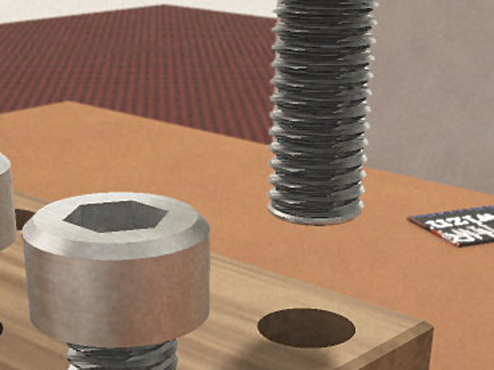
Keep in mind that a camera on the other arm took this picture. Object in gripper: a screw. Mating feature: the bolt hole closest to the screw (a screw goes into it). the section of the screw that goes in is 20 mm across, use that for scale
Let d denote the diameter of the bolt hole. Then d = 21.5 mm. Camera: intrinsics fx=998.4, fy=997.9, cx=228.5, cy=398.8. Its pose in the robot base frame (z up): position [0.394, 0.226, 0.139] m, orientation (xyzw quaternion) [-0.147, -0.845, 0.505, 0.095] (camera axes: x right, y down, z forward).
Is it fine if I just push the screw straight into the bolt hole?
Yes. It's lined up and straight, so push it straight in.
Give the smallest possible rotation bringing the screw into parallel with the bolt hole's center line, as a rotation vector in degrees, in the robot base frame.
[0, 0, 0]
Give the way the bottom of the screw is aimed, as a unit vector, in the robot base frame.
[0.00, 0.00, -1.00]
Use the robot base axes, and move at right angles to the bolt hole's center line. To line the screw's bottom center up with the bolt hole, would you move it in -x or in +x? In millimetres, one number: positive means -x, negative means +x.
-0.3
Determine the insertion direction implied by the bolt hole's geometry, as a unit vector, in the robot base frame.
[0.00, 0.00, -1.00]
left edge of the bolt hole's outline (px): (257, 324)
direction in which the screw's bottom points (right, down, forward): [-0.01, 0.88, 0.47]
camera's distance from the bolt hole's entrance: 21.9 cm
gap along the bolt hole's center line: 26.1 mm
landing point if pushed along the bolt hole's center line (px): (308, 327)
